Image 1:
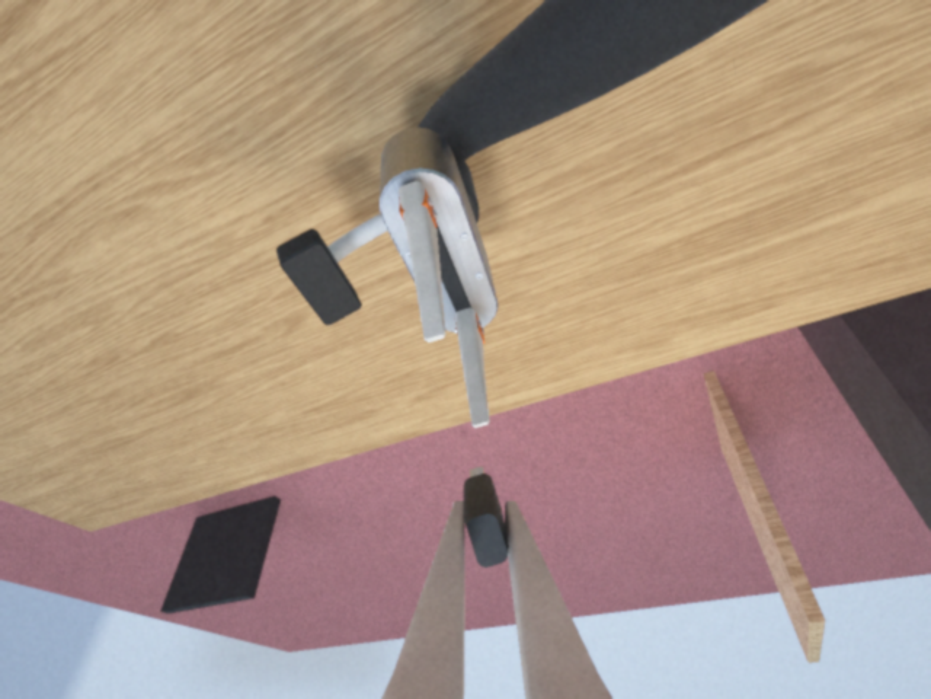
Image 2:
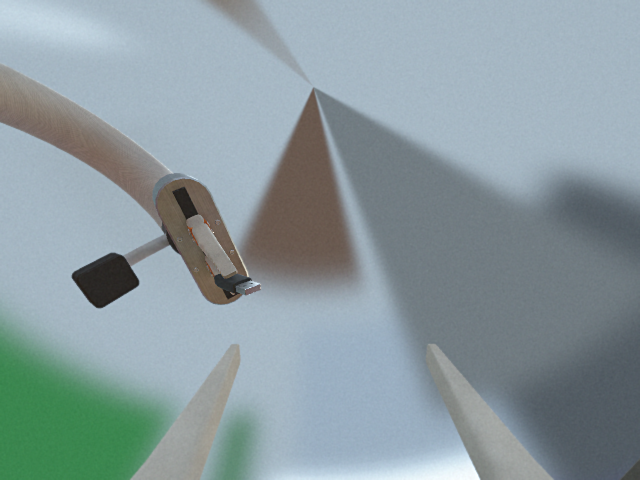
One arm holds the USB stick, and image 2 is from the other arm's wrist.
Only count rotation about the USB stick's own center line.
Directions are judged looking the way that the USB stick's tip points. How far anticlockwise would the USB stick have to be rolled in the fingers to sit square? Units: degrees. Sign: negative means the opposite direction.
-17
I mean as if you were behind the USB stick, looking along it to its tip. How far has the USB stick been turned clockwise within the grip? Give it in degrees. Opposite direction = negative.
-17
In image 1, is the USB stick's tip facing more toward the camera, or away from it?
Away
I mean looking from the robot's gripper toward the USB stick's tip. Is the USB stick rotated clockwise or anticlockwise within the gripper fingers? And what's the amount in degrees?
Anticlockwise, 17°
